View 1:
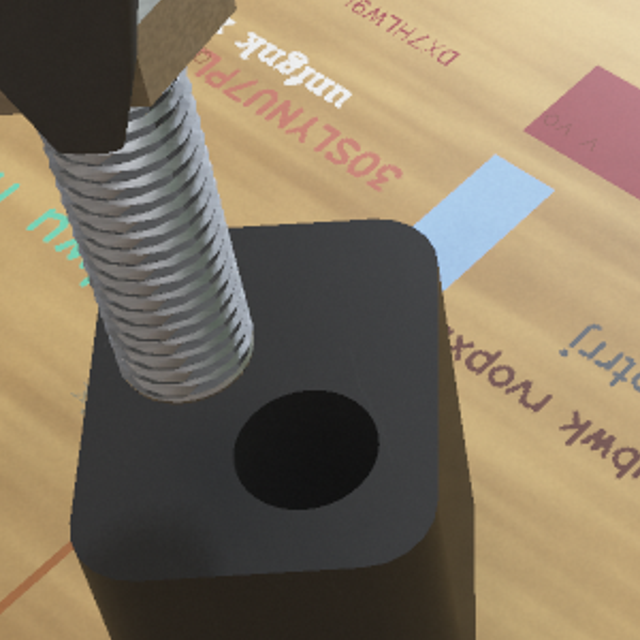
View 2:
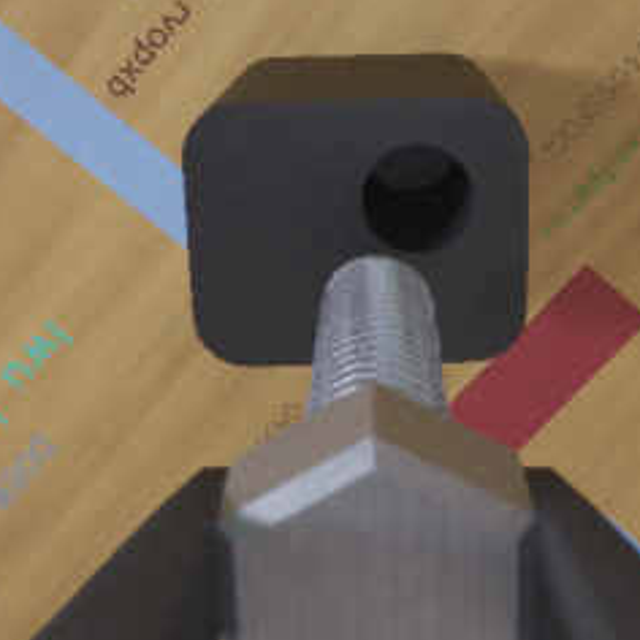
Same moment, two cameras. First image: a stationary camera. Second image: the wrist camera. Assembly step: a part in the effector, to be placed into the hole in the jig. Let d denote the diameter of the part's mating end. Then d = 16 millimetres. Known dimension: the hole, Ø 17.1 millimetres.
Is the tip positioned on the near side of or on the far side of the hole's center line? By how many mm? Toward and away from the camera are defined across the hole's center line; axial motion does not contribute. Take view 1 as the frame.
9.4 mm to the far side
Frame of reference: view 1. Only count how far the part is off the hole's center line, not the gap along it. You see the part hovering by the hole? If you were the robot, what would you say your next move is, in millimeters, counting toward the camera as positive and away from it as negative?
+9.4 mm
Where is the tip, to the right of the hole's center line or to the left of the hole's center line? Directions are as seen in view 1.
left
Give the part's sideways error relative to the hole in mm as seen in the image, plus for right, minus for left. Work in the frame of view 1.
-10.1 mm
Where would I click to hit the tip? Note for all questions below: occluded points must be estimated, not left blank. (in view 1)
[188, 352]
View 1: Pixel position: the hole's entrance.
[306, 448]
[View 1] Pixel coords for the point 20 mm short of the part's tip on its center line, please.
[154, 239]
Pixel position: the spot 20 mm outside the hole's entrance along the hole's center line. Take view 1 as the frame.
[280, 343]
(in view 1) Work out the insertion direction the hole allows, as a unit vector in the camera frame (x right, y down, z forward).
[0.03, 0.65, 0.76]
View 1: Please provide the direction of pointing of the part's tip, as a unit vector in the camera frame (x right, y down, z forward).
[0.03, 0.65, 0.76]
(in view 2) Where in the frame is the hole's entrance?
[417, 199]
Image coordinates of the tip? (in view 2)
[377, 305]
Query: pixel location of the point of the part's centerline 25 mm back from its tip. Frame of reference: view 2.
[377, 385]
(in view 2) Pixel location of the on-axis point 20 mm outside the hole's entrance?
[424, 240]
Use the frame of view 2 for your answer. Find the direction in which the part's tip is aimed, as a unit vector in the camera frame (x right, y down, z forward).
[0.00, -0.22, 0.98]
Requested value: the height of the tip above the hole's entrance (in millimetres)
11.4
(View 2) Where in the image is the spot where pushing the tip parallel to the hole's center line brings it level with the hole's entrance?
[377, 277]
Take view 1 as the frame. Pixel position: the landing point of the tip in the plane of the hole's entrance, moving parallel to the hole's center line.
[205, 410]
